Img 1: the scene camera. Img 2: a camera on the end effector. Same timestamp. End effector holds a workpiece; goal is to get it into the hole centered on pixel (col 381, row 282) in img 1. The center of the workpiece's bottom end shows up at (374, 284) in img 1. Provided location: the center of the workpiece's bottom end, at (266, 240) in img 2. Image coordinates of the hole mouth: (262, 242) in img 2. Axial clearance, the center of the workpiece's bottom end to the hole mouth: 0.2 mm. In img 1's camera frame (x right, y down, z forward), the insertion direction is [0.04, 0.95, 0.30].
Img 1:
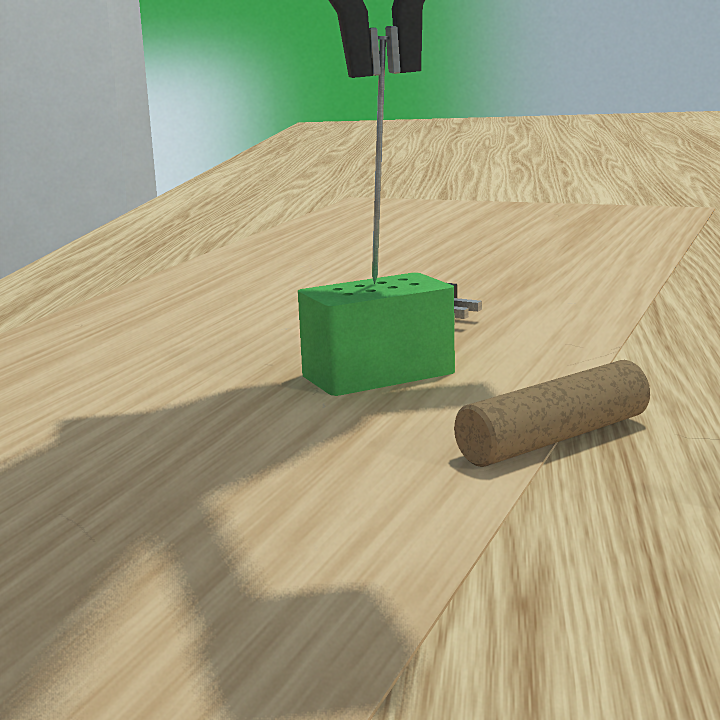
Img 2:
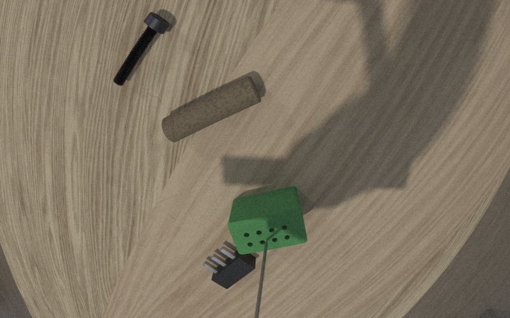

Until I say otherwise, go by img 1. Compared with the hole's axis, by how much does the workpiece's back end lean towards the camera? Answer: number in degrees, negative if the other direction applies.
-1
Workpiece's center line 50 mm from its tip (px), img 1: (379, 133)
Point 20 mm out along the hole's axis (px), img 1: (379, 224)
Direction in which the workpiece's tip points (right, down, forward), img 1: [-0.03, 0.96, 0.29]
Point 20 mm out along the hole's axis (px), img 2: (261, 263)
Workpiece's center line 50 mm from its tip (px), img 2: (258, 301)
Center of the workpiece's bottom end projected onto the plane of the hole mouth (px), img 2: (266, 240)
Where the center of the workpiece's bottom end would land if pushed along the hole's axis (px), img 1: (374, 284)
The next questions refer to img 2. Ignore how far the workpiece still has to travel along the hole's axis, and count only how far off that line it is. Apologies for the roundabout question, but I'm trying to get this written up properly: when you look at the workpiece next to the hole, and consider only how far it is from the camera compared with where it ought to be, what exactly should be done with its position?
Move it farther from the camera
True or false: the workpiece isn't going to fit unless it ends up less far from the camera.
False
